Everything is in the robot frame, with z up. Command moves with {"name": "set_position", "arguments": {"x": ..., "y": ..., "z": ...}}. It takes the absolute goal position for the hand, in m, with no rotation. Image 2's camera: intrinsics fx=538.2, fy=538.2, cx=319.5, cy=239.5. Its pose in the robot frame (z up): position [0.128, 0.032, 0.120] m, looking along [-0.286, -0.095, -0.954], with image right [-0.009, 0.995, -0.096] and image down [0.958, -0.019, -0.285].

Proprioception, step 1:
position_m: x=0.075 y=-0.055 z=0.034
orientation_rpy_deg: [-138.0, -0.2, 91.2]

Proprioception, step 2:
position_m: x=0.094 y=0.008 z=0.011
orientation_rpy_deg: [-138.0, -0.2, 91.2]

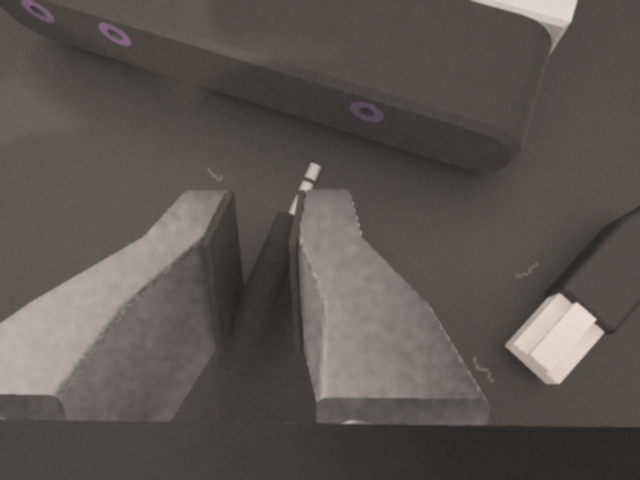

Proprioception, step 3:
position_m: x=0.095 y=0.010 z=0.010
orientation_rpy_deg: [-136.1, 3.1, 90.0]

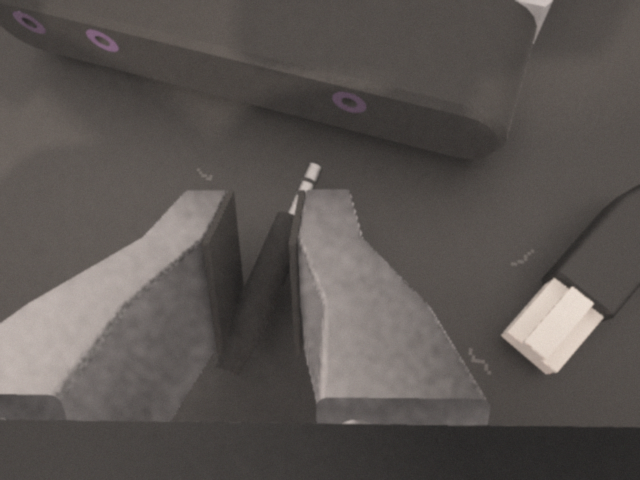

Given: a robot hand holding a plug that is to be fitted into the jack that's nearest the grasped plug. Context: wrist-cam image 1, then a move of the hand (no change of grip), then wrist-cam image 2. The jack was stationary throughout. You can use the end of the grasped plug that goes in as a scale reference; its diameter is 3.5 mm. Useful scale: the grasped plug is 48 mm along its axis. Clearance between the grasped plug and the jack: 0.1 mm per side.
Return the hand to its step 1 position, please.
{"name": "set_position", "arguments": {"x": 0.075, "y": -0.055, "z": 0.034}}
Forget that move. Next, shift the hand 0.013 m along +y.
{"name": "set_position", "arguments": {"x": 0.095, "y": 0.023, "z": 0.010}}
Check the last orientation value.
[-136.1, 3.1, 90.0]
